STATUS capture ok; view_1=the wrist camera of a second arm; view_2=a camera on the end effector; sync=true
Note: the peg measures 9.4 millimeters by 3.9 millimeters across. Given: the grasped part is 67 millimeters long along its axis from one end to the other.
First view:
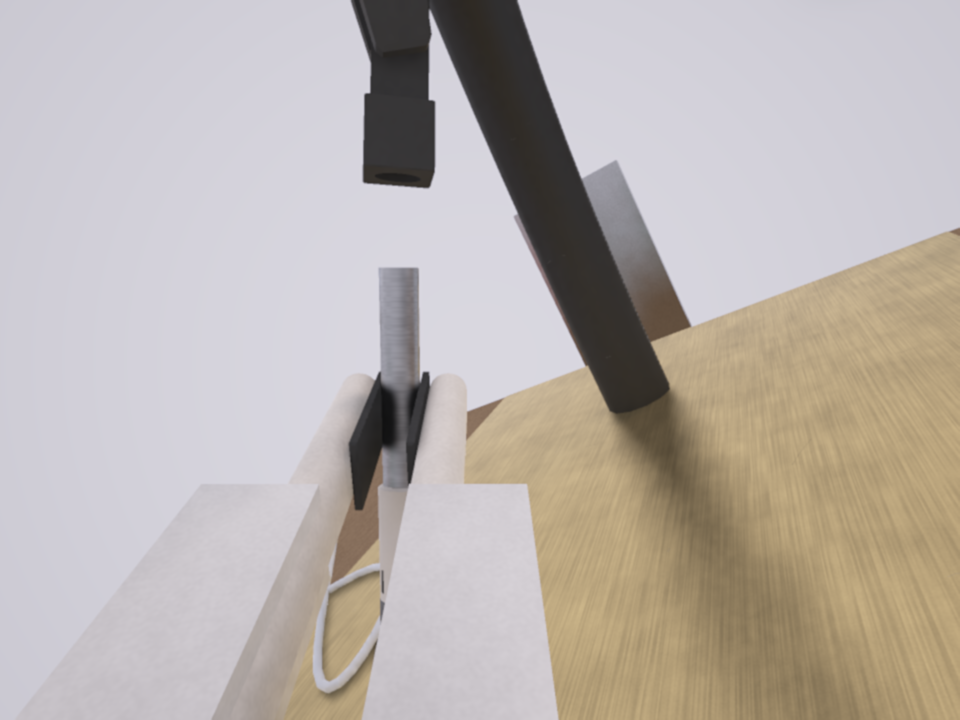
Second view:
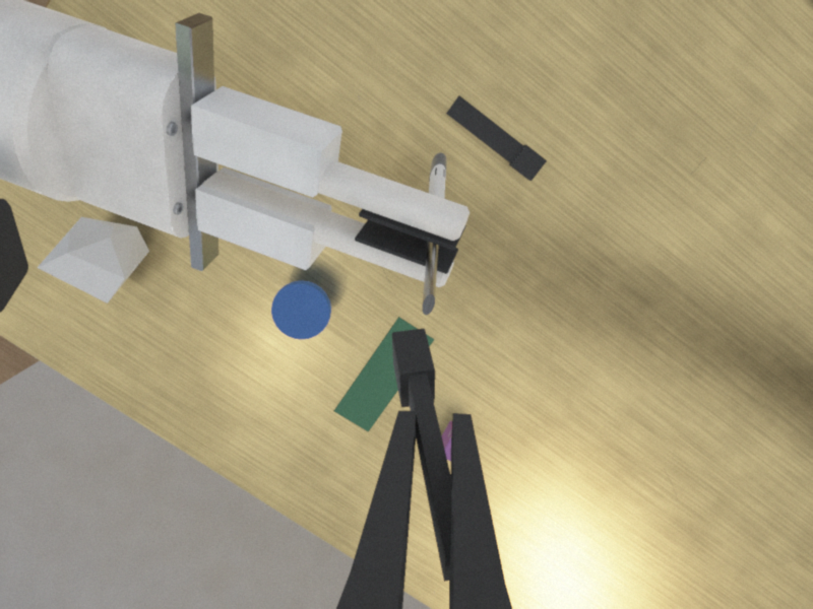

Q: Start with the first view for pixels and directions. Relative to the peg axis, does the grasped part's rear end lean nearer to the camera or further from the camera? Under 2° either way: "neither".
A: further
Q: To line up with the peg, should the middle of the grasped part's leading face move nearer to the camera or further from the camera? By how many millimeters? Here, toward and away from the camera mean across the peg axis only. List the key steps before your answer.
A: The first view: leading end at [398, 177], peg at [398, 267]
The second view: leading end at [408, 346], peg at [428, 304]
Let g be the gap along the axis, d the offset away from the first view's camera, and s the offset to the right in the first view
s ≈ 0.2 mm
In the first view it looks 19.7 mm out along the axis: 1.0 g - 0.03 d = 19.7
In the second view it looks -5.0 mm across the axis (right is positive): 1.0 d - 0.02 s = -5.0
Solving: g = 19.6 mm, d = -5.0 mm
=> further, 5.0 mm
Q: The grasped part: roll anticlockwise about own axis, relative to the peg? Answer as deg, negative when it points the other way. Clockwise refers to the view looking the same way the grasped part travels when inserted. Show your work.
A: Across its leading end, its midline runs from [362, 174] to [432, 180]
Matched to the peg, that would run from [363, 177] to [432, 177]
So it's rolled about 12° anticlockwise
=> 12
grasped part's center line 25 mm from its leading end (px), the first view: [399, 71]
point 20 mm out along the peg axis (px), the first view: [397, 179]
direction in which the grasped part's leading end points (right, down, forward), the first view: [0.00, 0.99, -0.11]
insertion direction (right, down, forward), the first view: [0.00, 0.99, 0.12]
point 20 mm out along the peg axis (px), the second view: [425, 349]
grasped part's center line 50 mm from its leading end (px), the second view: [441, 498]
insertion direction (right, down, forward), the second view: [0.07, -0.67, 0.74]
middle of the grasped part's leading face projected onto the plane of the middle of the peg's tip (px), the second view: [413, 303]
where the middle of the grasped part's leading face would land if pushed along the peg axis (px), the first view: [399, 267]
